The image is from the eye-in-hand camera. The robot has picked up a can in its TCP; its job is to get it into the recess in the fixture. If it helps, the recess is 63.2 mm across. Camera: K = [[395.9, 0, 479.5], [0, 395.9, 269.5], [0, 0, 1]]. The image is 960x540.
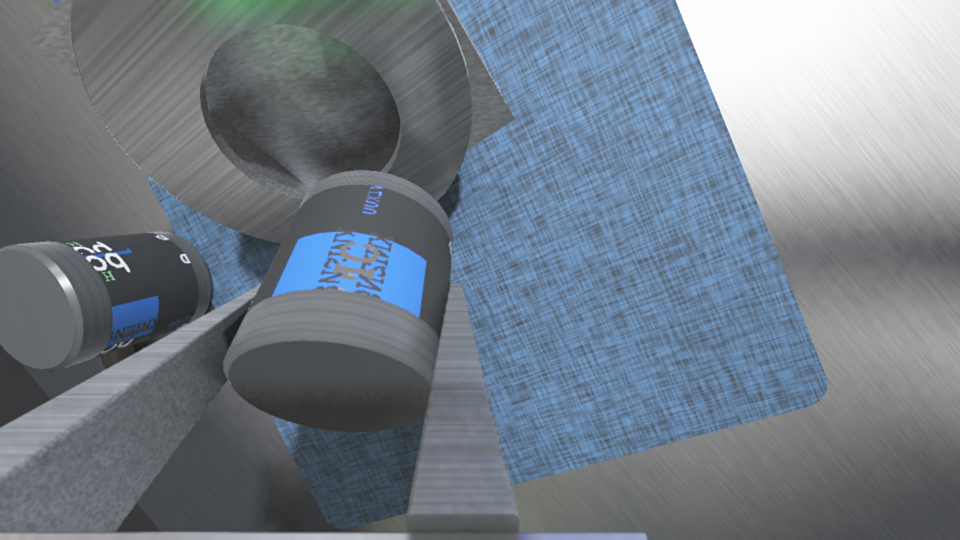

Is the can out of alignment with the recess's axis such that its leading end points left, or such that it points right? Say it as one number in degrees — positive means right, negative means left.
10
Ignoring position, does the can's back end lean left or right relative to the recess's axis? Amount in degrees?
left, 10°
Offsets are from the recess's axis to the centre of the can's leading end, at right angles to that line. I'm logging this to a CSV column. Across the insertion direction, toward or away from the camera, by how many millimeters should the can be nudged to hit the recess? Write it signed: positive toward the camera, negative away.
30.3
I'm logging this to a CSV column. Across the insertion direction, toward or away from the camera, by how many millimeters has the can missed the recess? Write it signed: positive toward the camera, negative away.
-30.3
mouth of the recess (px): [308, 127]
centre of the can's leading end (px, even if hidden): [378, 231]
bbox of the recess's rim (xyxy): [200, 24, 400, 201]
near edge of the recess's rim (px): [308, 28]
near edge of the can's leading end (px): [387, 175]
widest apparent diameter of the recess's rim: 211 px
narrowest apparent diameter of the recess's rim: 163 px
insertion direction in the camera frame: [-0.18, -0.73, 0.66]
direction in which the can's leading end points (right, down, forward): [0.00, -0.73, 0.68]
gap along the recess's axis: 15.9 mm
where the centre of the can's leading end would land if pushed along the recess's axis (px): [378, 206]
